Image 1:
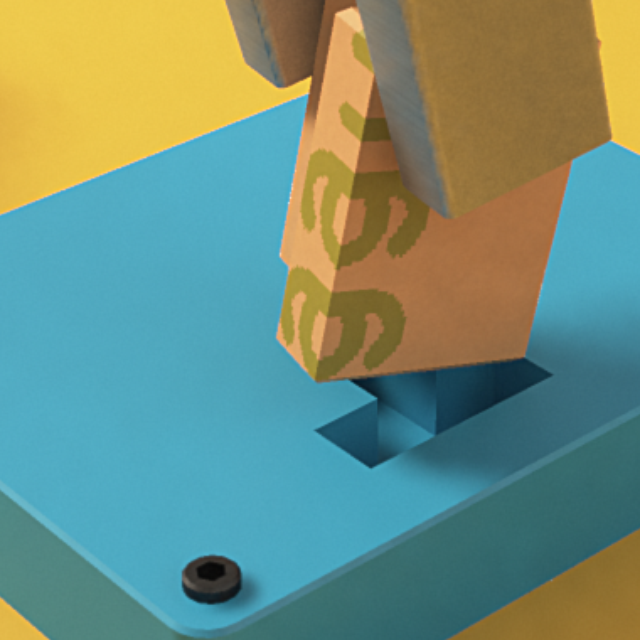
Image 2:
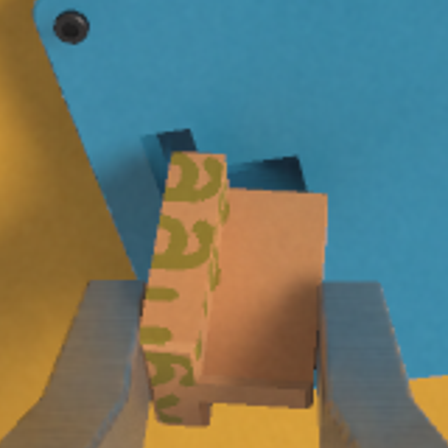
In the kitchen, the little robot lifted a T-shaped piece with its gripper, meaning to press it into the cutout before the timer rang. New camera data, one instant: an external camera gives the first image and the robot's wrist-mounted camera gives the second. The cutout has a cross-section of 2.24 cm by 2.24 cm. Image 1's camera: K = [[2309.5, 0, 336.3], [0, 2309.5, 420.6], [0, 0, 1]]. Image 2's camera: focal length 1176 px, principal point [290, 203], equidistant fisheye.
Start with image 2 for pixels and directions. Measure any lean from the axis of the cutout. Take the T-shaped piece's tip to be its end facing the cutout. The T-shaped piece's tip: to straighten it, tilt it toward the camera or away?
Away, by 11.7°.
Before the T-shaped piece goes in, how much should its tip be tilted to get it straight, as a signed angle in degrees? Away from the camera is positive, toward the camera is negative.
+11.7°
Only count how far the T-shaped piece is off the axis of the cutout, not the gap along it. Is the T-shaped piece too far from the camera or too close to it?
Too close to the camera, by 0.6 mm.
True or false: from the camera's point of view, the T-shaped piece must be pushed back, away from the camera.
True
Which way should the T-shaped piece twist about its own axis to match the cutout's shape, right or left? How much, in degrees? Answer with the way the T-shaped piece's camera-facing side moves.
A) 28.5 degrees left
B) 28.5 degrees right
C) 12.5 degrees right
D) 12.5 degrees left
D
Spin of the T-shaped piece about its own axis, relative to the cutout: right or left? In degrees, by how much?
right, 12.5 degrees
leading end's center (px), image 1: [362, 317]
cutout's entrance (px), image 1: [383, 369]
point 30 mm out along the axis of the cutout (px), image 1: [381, 77]
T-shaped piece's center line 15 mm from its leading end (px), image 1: [392, 172]
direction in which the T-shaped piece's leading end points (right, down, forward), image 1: [-0.17, 0.85, 0.50]
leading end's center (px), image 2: [253, 200]
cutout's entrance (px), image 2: [230, 184]
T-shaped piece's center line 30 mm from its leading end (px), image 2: [231, 376]
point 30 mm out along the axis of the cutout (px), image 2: [208, 327]
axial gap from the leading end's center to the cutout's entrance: 3.7 mm
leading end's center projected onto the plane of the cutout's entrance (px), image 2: [255, 184]
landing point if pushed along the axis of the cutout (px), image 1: [363, 350]
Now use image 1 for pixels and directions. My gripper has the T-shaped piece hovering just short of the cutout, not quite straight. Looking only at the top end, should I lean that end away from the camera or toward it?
Toward the camera.
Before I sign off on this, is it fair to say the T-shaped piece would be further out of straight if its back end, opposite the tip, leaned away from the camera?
Yes
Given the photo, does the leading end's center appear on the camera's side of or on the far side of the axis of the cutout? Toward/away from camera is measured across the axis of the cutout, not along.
far side
